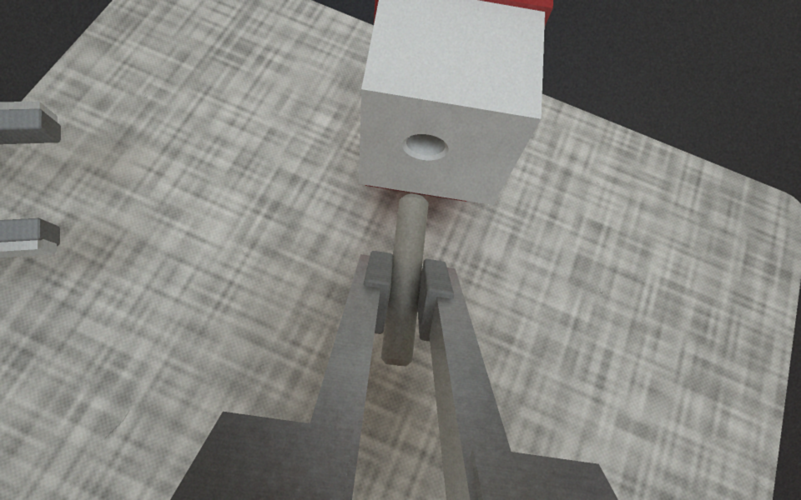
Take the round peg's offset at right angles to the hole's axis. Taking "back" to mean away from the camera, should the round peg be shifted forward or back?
forward

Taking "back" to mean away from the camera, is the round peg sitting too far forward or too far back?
too far back

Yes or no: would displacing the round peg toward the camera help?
Yes

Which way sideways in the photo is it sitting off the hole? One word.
left

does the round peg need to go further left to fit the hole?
no

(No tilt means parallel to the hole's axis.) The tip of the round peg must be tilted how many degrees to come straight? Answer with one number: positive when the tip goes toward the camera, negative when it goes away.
-9°

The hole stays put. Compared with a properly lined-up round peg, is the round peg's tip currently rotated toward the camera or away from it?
The tip is rotated 9° toward the camera.

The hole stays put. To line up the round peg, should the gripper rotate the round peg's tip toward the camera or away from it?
Rotate the tip 9° away from the camera.
